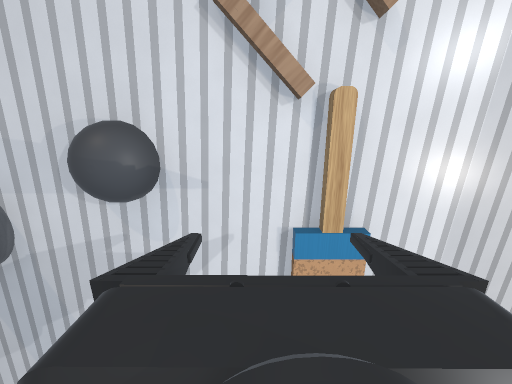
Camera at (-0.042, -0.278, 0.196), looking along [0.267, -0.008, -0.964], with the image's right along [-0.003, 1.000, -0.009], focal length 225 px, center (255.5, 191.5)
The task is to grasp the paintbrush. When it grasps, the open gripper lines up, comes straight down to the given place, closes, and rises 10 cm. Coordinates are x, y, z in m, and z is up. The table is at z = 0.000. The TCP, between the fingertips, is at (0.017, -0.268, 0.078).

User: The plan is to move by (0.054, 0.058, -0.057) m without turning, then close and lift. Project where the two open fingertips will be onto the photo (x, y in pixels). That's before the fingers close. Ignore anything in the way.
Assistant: (286, 263) and (383, 263)

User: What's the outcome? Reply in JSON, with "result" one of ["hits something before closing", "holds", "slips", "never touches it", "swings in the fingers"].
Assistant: {"result": "never touches it"}

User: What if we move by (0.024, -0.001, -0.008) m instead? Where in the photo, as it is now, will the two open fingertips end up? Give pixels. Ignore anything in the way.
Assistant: (206, 265) and (340, 265)

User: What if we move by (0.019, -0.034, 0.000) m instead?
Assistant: (147, 265) and (289, 265)

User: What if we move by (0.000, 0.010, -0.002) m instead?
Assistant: (220, 235) and (366, 235)

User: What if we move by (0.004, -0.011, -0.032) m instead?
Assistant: (197, 221) and (316, 221)

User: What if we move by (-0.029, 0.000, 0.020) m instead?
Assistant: (187, 198) and (374, 198)

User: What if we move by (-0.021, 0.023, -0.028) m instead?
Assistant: (244, 189) and (371, 188)

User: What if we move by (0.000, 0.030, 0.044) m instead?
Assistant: (251, 289) and (472, 290)
